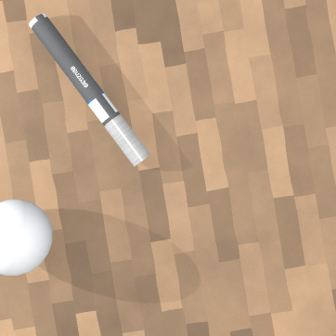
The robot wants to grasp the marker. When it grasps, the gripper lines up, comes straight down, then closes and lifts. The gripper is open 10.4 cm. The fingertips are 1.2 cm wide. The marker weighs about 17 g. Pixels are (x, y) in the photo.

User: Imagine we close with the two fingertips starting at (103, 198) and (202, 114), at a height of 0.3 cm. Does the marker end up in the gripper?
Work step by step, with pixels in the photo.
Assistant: Way in: clear.
The fingers overlap it by 1.3 cm from their tips.
Width at the pads: 1.5 cm
Once gripped, the pads press on it head-on.
Weight: about 17 g
Center of mass: (89, 90), 6.9 cm horizontally from the middle of where it's gripped
The pads can hold that.
Answer: Yes.
